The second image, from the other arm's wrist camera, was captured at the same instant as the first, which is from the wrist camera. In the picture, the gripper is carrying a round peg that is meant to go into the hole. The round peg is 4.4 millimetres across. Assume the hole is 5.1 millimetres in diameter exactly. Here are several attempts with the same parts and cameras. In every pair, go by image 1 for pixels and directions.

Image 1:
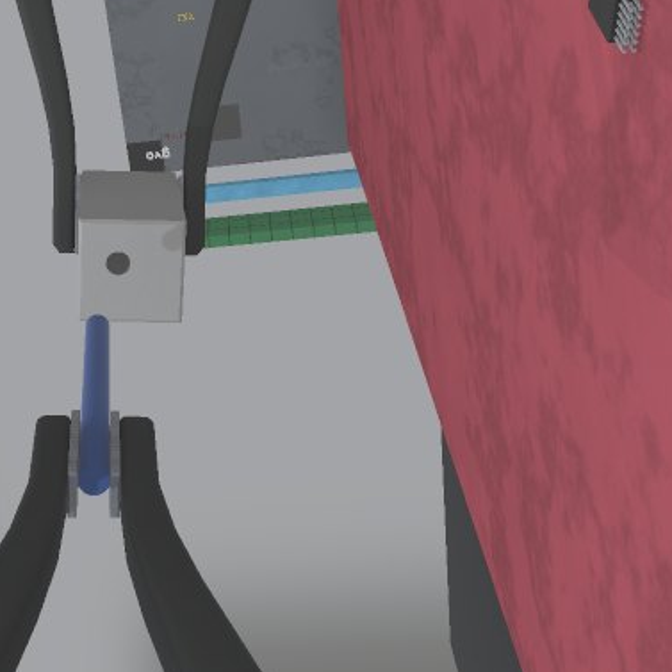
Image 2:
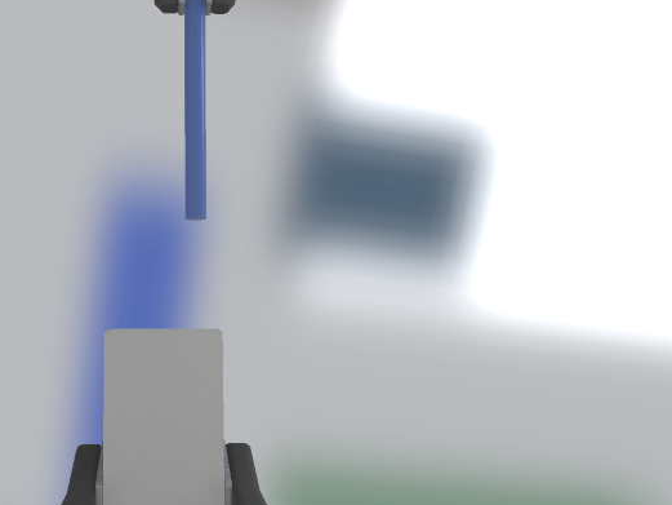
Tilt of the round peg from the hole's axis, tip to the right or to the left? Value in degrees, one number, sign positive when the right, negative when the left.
0
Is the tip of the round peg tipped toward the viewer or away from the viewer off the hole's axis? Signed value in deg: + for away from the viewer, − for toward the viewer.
2
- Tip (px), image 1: (97, 325)
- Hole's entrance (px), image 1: (118, 263)

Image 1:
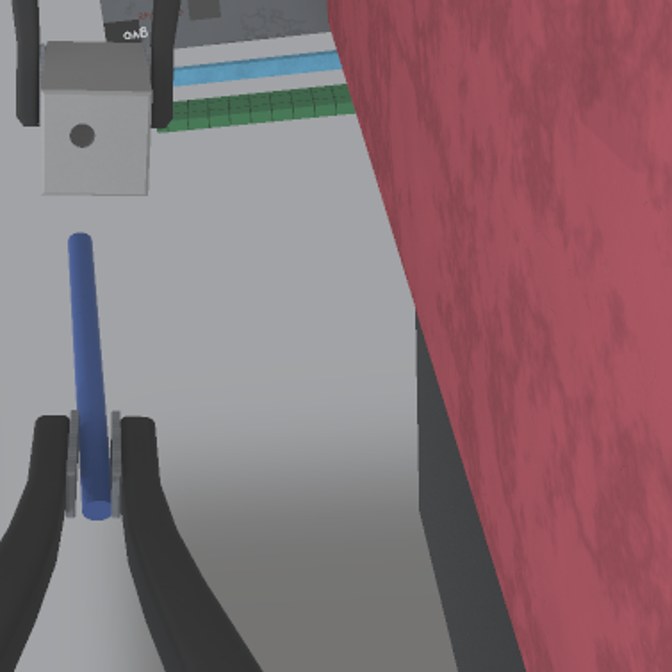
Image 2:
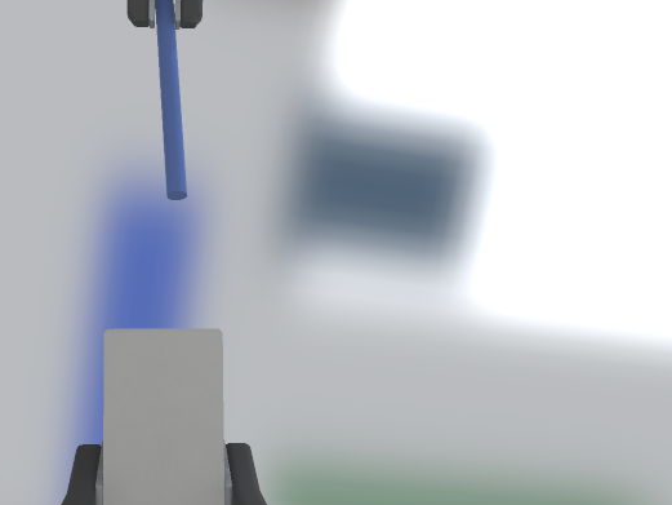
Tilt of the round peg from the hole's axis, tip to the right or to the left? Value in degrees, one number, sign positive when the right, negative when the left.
-3
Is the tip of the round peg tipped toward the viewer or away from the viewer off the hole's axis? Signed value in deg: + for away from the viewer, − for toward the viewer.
-15
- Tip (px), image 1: (79, 241)
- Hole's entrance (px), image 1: (82, 135)

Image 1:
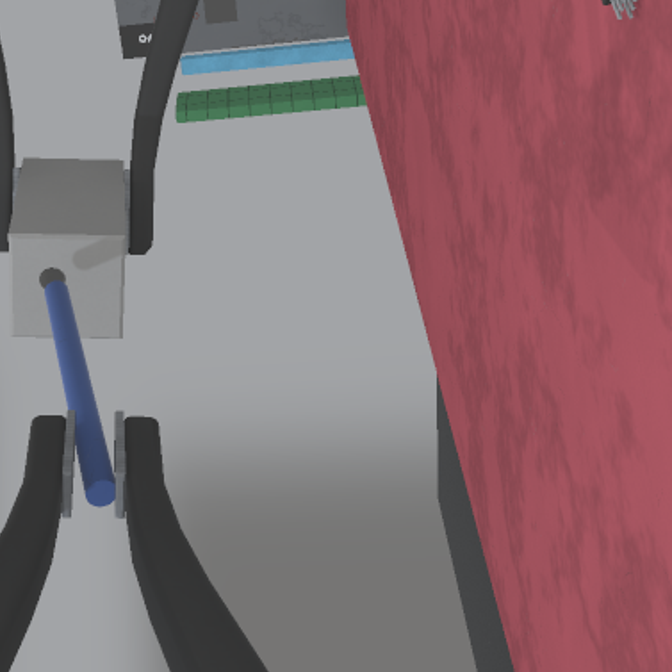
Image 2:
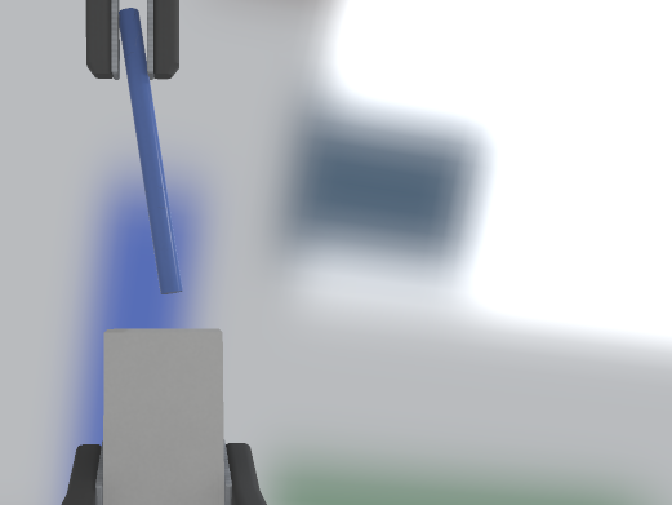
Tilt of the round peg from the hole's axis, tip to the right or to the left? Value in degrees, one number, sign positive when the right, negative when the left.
-9
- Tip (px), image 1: (56, 291)
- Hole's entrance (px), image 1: (52, 279)

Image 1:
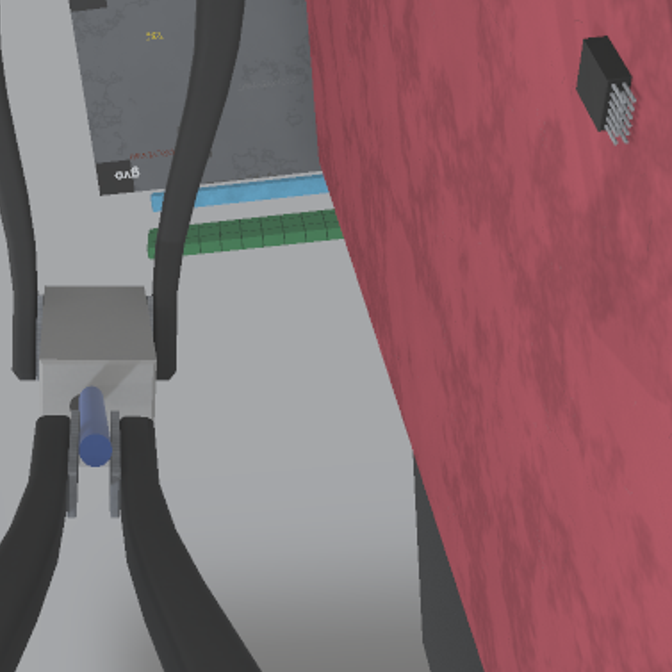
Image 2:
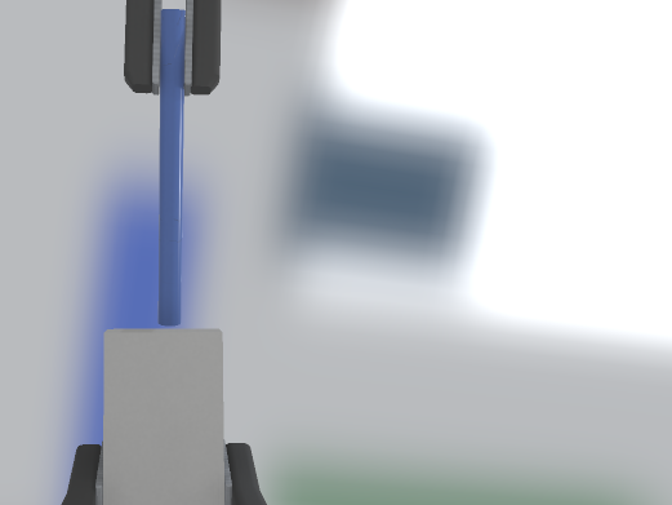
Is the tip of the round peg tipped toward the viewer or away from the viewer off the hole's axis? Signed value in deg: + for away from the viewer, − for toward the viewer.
20
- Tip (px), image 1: (91, 398)
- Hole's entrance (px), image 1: (82, 406)

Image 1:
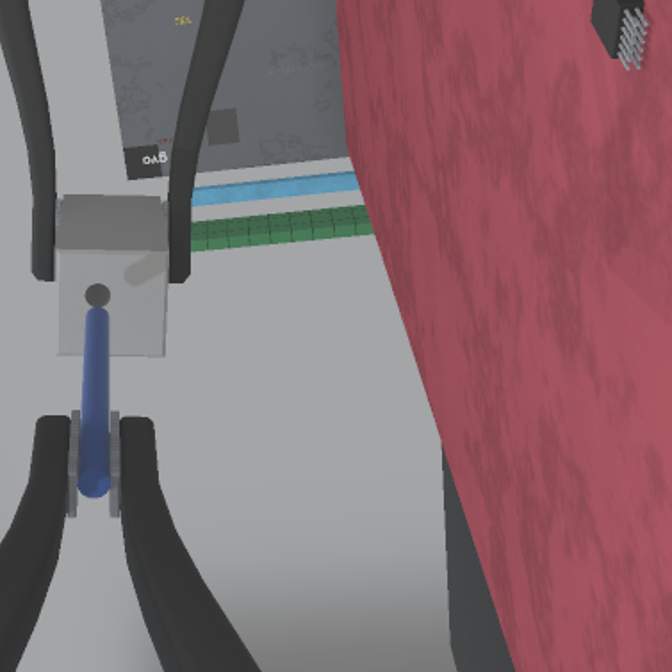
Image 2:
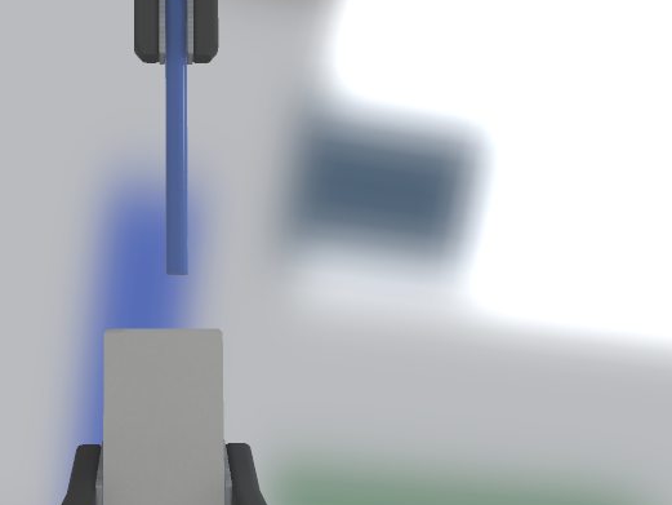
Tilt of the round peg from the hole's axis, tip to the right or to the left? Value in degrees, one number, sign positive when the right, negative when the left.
0
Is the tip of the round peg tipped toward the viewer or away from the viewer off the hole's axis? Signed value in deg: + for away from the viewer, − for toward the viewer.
0
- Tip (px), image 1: (97, 317)
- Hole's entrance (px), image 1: (97, 295)

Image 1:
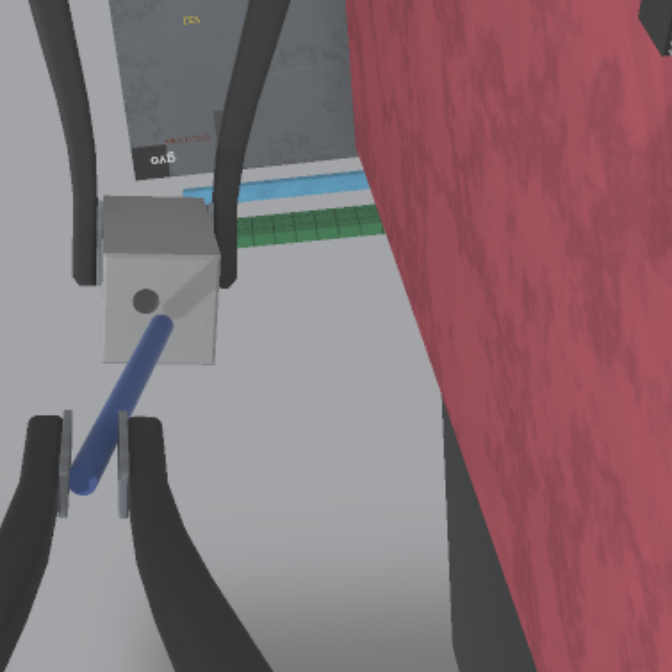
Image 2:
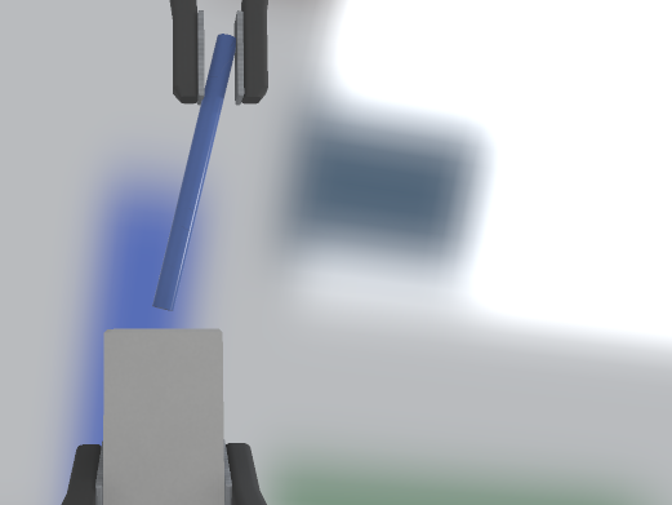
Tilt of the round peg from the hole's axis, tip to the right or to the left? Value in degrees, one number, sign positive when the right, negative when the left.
13
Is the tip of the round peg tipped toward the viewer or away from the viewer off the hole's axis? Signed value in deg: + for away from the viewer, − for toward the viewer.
3
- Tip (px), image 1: (161, 325)
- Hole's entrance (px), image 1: (146, 301)
